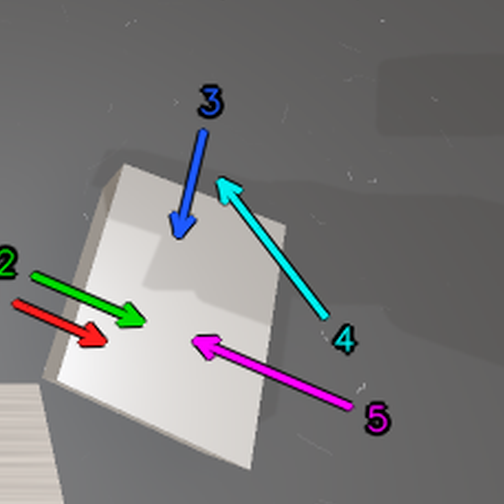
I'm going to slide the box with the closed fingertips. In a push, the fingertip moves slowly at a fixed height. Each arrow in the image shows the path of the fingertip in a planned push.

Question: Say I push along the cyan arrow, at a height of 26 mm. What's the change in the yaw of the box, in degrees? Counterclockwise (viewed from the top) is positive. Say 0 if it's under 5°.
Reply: 26
